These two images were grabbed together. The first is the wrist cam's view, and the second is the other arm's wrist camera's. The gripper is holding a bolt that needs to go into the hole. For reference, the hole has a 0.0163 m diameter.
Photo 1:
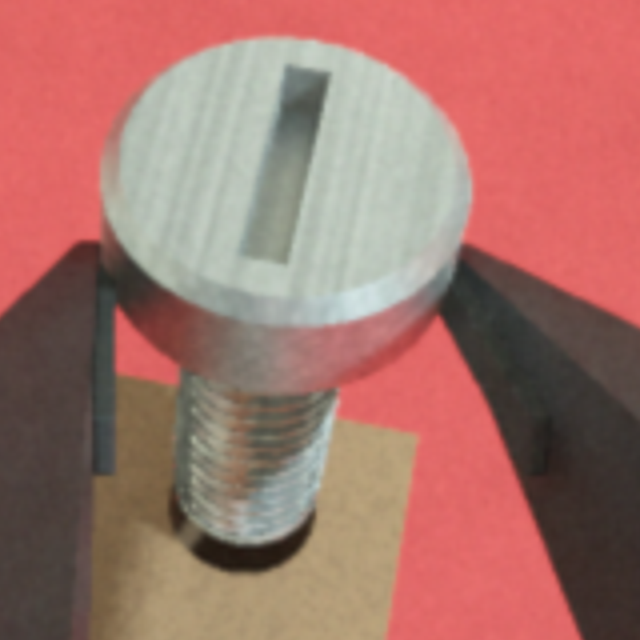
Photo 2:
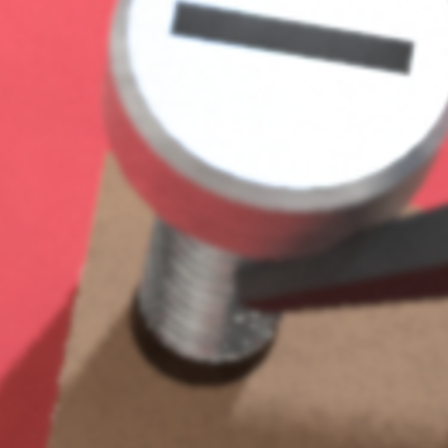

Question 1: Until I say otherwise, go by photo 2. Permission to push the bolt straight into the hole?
Yes. It's lined up and straight, so slide it straight in.
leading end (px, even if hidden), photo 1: (245, 481)
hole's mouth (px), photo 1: (242, 507)
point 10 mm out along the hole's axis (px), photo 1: (247, 462)
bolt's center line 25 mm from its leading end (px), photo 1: (261, 354)
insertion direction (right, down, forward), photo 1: [0.00, 0.58, 0.81]
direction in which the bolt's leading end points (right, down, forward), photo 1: [0.00, 0.58, 0.81]
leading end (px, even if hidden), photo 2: (212, 295)
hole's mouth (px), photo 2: (203, 318)
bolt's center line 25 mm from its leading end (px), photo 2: (244, 190)
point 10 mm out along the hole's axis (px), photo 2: (215, 280)
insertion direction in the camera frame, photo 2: [0.02, 0.31, 0.95]
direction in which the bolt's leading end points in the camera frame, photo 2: [0.02, 0.31, 0.95]
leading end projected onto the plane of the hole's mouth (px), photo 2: (205, 318)
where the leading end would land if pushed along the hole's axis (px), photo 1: (242, 508)
